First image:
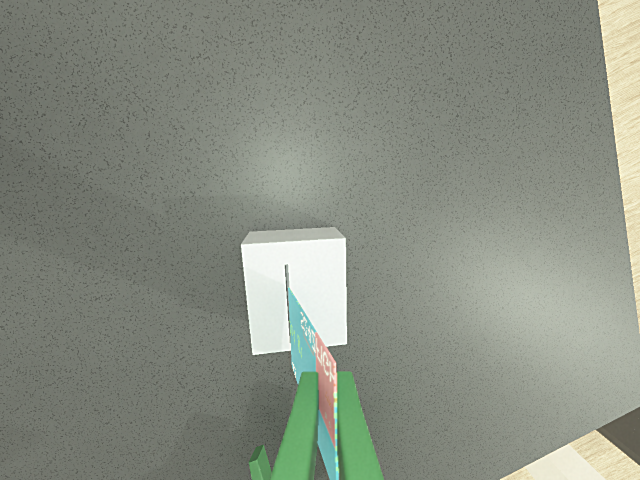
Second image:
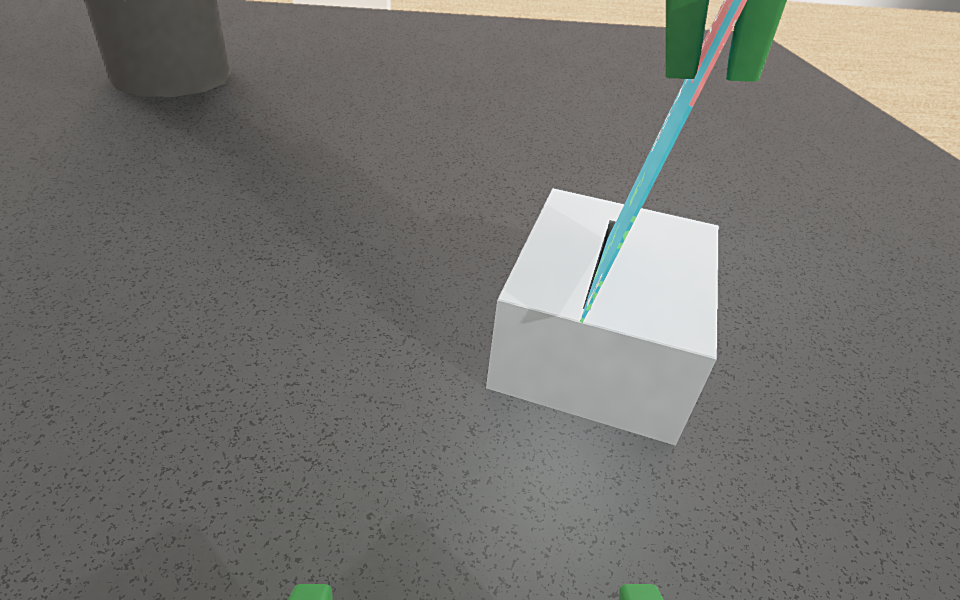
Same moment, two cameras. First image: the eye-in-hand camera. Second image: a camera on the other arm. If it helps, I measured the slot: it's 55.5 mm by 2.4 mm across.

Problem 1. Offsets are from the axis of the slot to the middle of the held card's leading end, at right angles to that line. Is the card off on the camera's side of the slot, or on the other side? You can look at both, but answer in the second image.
the camera's side
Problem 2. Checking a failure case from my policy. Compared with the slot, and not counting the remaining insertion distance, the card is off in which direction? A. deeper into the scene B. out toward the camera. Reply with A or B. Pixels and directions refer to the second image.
B
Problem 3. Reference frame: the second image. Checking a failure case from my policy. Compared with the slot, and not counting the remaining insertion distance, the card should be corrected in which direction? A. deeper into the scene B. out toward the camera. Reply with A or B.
A
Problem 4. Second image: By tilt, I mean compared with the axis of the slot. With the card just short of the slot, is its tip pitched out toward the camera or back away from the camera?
Out toward the camera
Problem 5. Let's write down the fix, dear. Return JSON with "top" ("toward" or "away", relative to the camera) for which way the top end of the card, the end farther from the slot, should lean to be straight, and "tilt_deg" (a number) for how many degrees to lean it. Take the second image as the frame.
{"top": "toward", "tilt_deg": 4}
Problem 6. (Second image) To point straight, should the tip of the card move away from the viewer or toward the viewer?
away
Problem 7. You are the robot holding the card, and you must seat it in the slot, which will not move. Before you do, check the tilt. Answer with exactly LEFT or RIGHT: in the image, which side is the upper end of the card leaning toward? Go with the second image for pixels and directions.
RIGHT
